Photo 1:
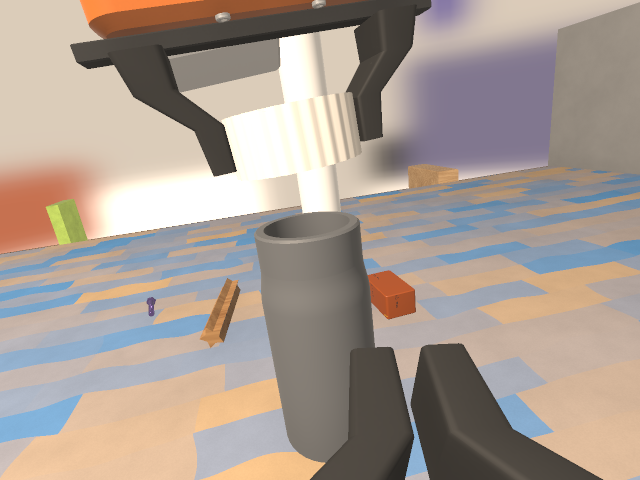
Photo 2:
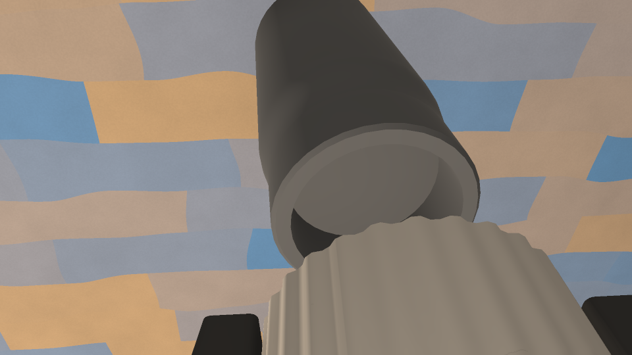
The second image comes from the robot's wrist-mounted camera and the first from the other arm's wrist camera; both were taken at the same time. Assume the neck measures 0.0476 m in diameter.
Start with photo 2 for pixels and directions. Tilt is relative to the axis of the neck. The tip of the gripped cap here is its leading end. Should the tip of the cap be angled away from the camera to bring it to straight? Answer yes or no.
no
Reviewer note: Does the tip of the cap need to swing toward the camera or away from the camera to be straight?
The tip needs to swing 2° toward the camera.
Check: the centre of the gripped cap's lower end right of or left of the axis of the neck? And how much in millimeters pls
Left, 1 mm
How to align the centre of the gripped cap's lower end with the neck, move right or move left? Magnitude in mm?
Right, 1 mm
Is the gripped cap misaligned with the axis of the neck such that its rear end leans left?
Yes
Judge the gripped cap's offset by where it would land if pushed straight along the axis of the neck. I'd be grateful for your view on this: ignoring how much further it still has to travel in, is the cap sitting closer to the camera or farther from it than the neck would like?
farther
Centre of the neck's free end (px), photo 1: (306, 224)
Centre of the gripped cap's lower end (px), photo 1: (299, 164)
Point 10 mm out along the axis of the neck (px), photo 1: (303, 202)
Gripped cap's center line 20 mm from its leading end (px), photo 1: (288, 115)
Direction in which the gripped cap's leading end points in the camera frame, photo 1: [0.20, 0.93, 0.32]
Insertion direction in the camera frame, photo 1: [0.12, 0.94, 0.31]
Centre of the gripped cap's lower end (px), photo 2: (411, 328)
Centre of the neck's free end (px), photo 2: (377, 219)
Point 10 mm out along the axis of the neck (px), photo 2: (389, 250)
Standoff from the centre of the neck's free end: 27 mm
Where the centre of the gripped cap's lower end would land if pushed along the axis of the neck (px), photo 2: (376, 229)
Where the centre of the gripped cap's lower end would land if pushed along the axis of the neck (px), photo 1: (308, 225)
